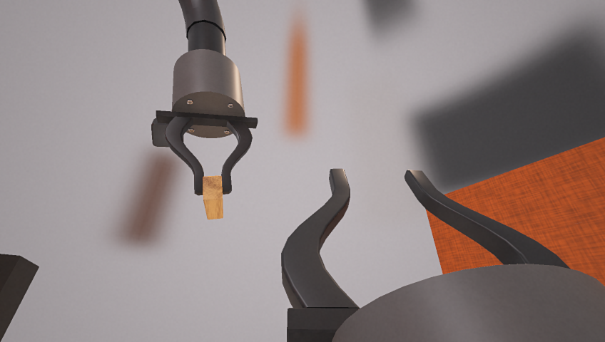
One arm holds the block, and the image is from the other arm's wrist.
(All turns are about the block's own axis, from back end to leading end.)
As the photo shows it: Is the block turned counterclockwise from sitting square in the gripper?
Yes
